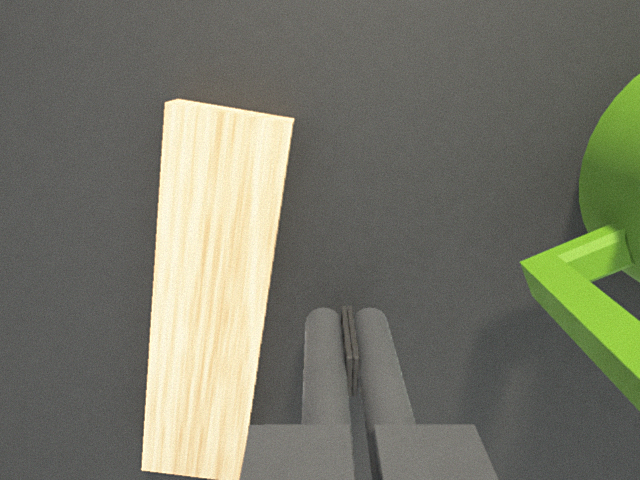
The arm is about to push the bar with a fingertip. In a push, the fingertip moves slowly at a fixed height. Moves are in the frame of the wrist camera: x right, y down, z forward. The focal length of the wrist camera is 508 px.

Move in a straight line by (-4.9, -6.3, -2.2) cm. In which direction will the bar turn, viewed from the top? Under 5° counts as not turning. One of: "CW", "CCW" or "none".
CCW
